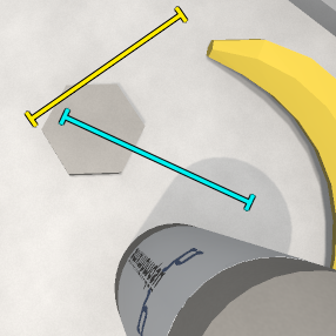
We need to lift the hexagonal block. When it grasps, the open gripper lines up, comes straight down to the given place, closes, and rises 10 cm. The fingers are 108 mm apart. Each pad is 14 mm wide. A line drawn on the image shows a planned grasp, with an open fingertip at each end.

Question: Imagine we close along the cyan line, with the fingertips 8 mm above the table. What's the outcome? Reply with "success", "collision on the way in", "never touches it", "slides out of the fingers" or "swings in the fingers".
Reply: collision on the way in
